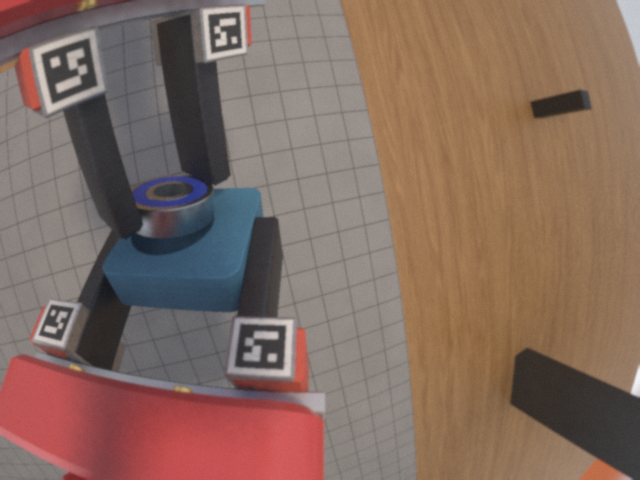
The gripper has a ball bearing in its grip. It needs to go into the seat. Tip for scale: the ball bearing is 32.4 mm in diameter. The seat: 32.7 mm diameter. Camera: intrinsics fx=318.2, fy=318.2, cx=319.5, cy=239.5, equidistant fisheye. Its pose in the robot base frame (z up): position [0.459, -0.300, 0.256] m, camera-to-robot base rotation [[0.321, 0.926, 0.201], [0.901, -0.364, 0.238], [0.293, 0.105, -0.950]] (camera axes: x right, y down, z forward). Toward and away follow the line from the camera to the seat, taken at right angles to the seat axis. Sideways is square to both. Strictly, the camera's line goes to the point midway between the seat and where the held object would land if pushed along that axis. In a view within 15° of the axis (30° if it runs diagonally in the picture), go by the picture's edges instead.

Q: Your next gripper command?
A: Tilt the ball bearing's tail end 10.3 degrees left and 3.2 degrees toward the camera, pivoting on its leading end. Move the ball bearing 1.1 mm left and 1.8 mm toward the camera. Then guide it straight in.
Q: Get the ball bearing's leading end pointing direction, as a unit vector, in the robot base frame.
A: [0.85, -0.30, -0.43]
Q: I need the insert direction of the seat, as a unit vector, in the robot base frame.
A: [0.85, -0.13, -0.52]
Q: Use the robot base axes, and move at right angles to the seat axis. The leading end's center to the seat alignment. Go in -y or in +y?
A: -y
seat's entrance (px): [171, 225]
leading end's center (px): [171, 215]
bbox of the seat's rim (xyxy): [131, 201, 214, 255]
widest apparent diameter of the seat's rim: 87 px
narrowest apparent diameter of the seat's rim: 47 px
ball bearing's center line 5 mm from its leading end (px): [170, 202]
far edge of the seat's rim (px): [165, 205]
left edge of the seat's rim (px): [131, 240]
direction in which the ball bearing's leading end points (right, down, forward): [-0.12, 0.85, 0.51]
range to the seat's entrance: 12.0 cm
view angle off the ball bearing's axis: 63.6 degrees
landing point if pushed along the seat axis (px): [173, 222]
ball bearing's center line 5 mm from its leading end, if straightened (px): [168, 203]
